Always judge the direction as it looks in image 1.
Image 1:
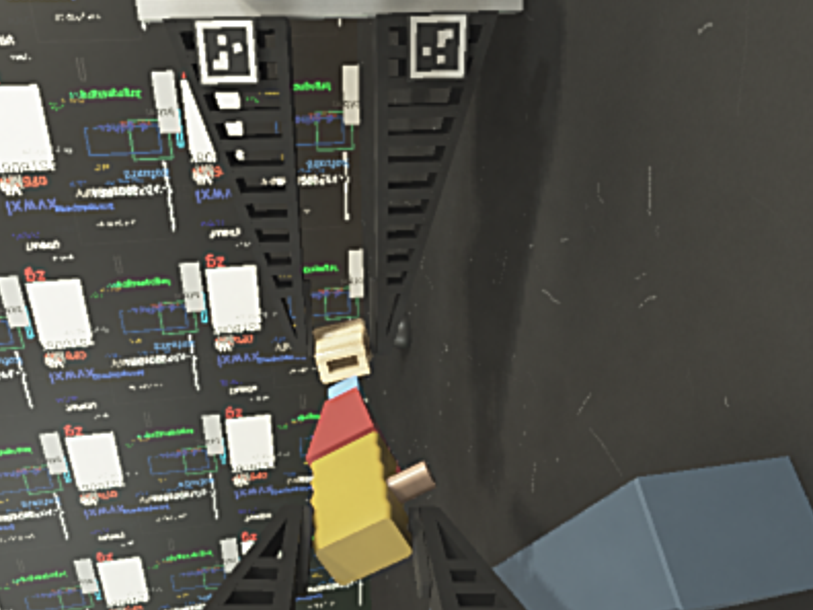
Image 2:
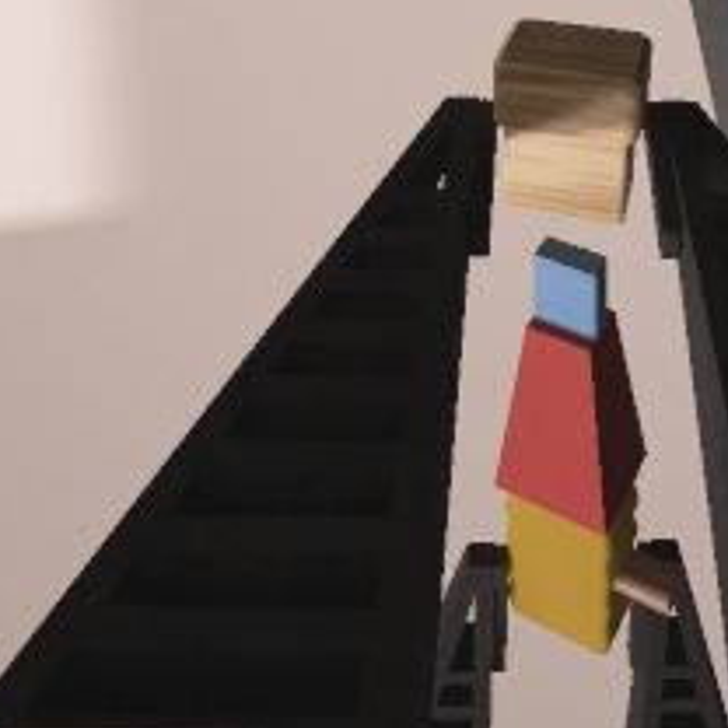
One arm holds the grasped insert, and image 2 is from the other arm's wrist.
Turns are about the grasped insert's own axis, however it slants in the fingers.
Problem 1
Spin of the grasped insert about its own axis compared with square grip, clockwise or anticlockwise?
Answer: Anticlockwise

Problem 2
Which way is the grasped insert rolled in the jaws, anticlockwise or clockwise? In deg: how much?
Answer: 30° anticlockwise
